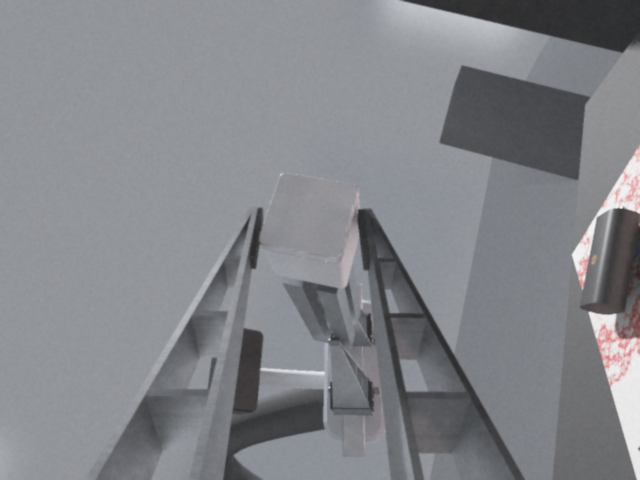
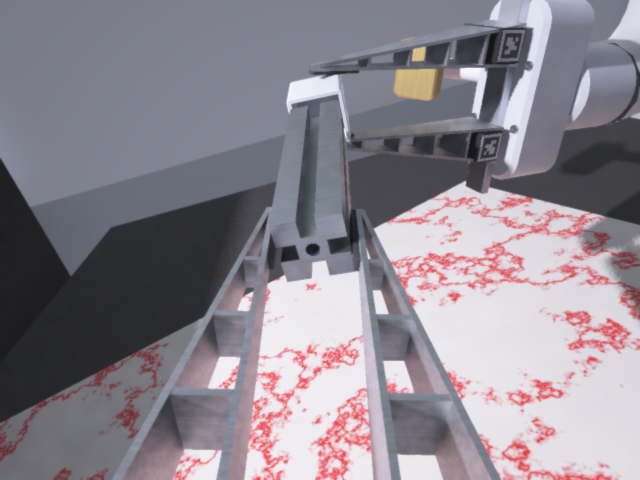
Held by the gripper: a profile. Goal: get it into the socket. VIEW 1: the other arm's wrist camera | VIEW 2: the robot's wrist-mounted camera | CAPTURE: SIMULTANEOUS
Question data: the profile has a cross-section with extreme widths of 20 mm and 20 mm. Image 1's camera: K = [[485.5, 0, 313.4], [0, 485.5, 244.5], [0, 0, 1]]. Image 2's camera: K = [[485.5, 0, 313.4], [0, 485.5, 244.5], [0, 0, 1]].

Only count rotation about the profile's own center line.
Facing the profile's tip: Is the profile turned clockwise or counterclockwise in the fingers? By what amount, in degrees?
clockwise, 14°

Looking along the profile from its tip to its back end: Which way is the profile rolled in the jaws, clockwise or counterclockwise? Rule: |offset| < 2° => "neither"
clockwise

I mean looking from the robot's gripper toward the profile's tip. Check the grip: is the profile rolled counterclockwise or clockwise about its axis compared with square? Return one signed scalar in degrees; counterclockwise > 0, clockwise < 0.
14

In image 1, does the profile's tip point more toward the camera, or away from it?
toward

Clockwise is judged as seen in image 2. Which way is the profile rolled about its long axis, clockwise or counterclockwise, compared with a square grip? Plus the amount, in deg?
counterclockwise, 14°
